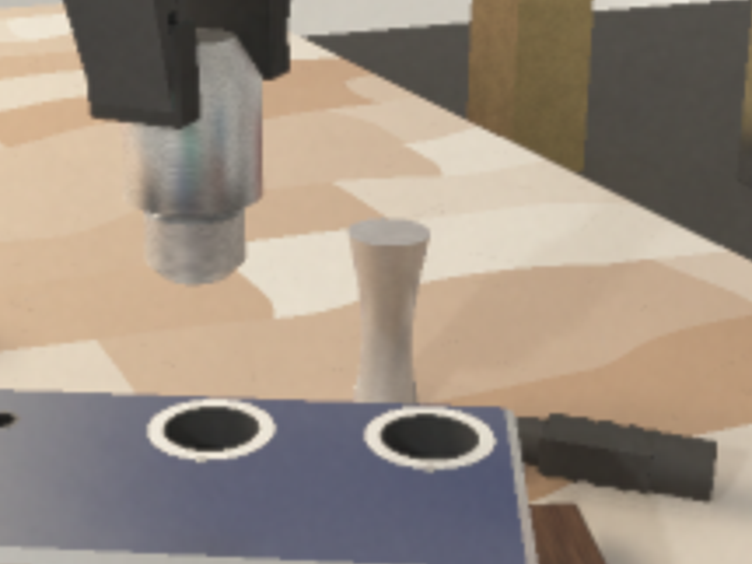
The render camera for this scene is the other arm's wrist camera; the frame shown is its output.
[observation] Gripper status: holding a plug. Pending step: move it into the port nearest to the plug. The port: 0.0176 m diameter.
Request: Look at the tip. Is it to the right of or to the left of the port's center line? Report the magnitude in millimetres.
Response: 2 mm left
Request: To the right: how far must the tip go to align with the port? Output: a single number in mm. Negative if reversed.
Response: +2
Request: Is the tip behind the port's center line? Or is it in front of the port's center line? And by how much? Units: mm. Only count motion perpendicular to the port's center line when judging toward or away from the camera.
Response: 0 mm
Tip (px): (196, 272)
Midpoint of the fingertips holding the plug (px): (194, 94)
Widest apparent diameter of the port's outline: 98 px
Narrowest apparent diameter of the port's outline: 46 px
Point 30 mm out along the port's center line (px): (207, 272)
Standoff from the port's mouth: 30 mm
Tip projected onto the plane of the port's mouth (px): (200, 429)
